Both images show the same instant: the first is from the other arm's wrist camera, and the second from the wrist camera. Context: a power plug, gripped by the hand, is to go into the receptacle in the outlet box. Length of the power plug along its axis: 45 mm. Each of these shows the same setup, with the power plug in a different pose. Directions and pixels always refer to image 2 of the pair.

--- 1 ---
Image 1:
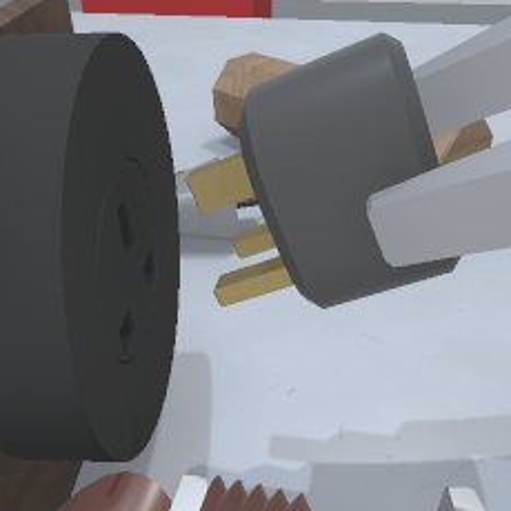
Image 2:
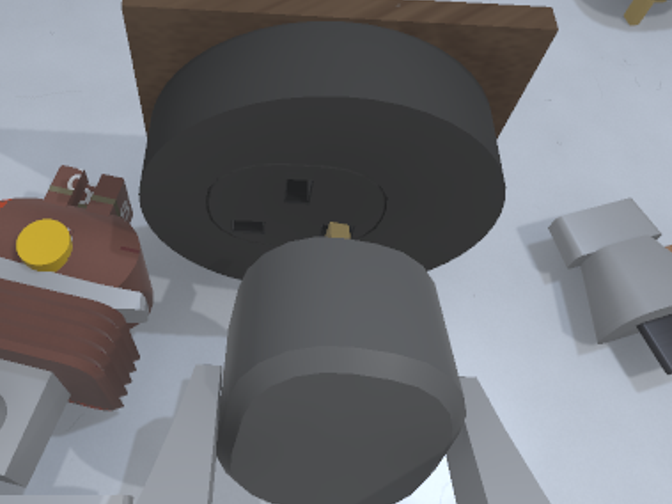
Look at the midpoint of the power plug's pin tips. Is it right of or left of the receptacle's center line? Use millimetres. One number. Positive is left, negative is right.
-6.7
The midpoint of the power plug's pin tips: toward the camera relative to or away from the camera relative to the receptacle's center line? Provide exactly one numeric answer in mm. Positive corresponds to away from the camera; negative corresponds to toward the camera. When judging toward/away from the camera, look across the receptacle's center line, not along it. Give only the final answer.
-3.2
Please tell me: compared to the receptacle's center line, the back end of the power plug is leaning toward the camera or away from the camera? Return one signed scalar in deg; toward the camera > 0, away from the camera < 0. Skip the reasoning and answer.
21

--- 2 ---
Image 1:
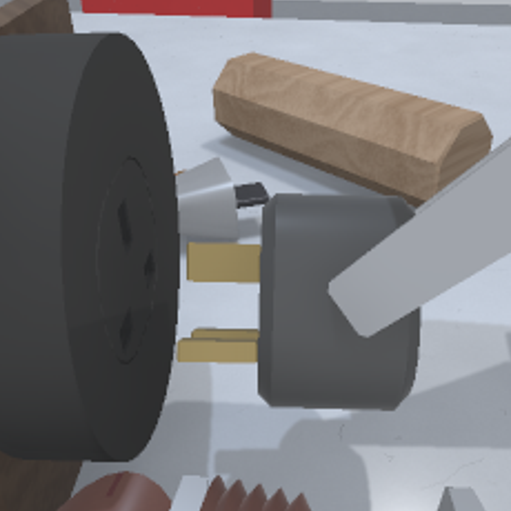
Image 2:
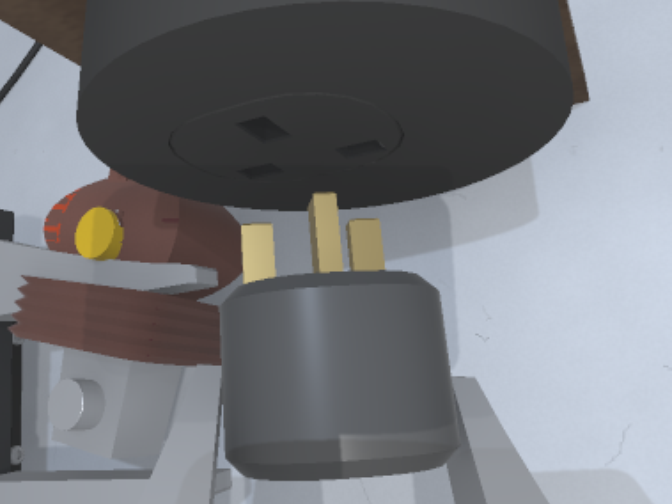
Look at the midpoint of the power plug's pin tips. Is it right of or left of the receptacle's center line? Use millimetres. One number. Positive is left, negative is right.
-5.4
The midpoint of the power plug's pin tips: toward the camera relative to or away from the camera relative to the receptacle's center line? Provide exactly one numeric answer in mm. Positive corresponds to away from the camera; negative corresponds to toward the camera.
8.5
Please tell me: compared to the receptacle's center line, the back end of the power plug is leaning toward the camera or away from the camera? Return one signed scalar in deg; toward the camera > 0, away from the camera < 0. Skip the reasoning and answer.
-1

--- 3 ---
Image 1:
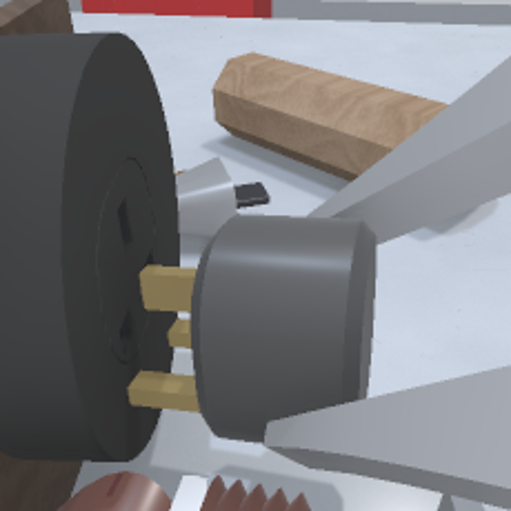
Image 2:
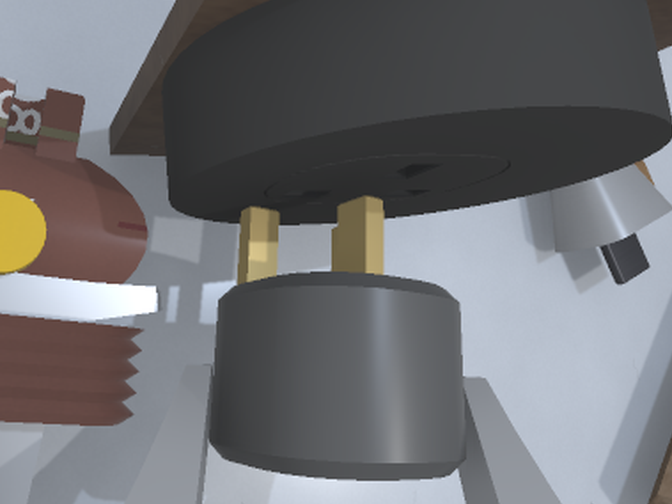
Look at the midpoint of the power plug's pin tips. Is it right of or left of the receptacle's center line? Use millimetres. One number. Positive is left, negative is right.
9.5
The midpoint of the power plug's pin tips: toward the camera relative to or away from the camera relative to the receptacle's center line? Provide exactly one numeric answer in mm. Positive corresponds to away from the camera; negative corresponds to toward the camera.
8.8
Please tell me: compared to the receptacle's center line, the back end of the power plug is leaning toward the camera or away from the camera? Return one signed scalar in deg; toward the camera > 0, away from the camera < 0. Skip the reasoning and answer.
7

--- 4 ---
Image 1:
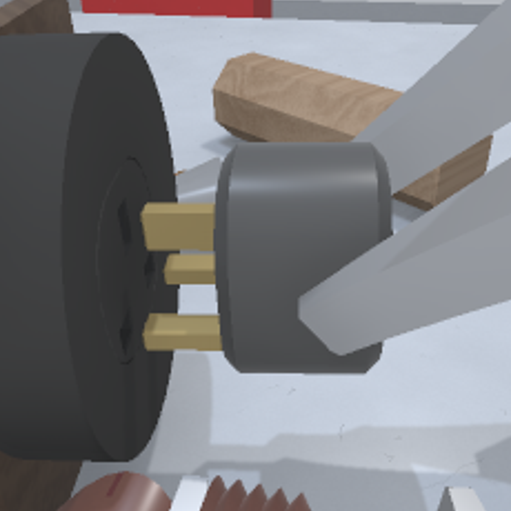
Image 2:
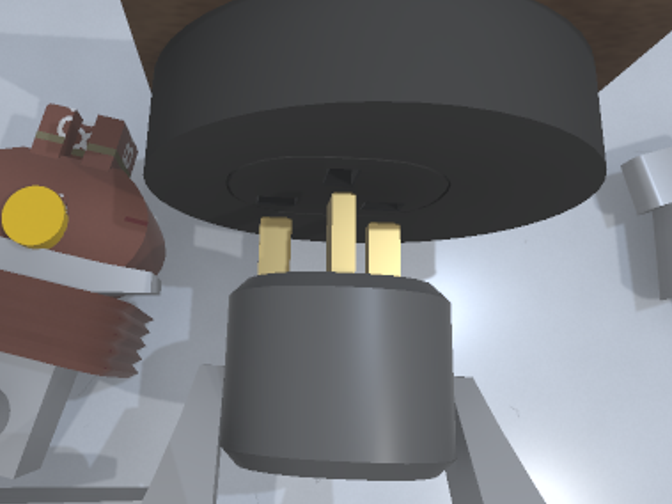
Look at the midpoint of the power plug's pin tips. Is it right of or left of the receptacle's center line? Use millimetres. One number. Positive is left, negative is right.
0.0
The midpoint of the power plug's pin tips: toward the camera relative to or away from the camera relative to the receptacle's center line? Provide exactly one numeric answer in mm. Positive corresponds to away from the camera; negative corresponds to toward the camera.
0.0
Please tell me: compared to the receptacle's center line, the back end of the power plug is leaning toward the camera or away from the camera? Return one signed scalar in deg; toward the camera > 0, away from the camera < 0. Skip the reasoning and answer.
0

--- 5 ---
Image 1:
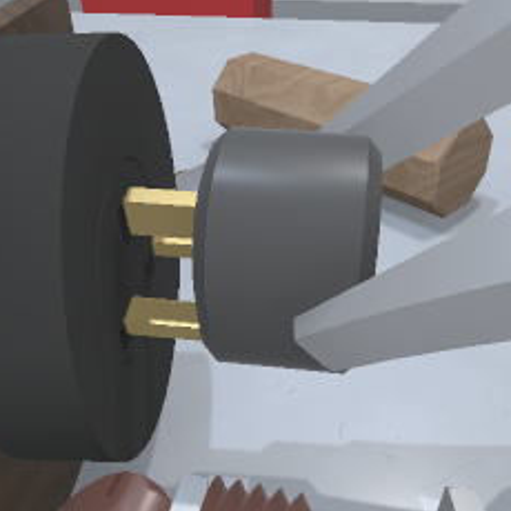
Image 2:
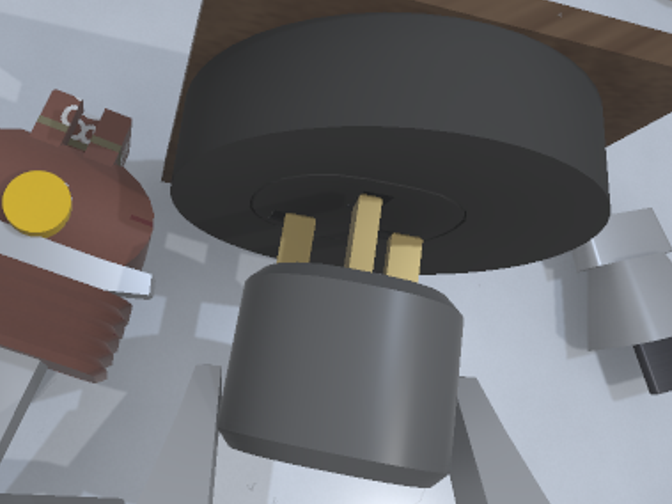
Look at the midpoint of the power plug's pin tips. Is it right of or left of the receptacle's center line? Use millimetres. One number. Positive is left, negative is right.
-1.1
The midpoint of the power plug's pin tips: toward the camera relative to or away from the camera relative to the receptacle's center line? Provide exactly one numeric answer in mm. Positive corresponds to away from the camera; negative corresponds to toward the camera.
-4.7
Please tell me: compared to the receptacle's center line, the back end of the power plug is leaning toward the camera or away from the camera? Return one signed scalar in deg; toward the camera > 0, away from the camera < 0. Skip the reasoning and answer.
-1
